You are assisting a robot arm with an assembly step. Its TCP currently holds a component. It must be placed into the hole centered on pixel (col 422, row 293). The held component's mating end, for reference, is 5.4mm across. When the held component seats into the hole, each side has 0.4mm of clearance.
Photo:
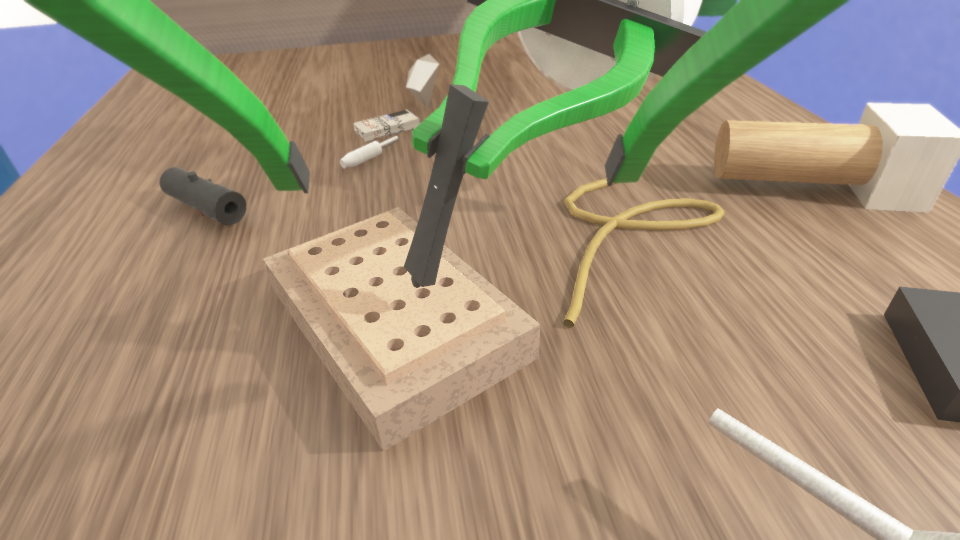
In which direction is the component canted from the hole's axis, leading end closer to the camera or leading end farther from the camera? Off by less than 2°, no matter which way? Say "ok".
closer

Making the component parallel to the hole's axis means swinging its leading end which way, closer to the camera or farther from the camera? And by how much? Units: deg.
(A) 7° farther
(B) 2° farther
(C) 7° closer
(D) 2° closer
B

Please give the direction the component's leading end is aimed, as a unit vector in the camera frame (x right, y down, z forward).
[-0.28, 0.81, 0.51]

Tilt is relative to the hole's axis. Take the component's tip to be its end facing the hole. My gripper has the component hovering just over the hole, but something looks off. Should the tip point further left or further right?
Further right.

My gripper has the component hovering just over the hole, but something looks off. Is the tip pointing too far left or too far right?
Too far left.

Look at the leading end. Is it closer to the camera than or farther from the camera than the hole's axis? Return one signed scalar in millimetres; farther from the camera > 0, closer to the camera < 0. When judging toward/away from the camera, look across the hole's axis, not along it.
-7

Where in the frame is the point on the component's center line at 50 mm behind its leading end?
[450, 161]

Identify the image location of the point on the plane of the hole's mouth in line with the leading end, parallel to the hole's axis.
[419, 305]

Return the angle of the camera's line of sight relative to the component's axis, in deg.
56°

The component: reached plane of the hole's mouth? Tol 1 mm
no

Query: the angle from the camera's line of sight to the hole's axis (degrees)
50°

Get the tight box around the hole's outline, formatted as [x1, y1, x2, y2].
[414, 288, 430, 298]

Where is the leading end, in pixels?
[416, 285]

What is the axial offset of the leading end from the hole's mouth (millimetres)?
10 mm
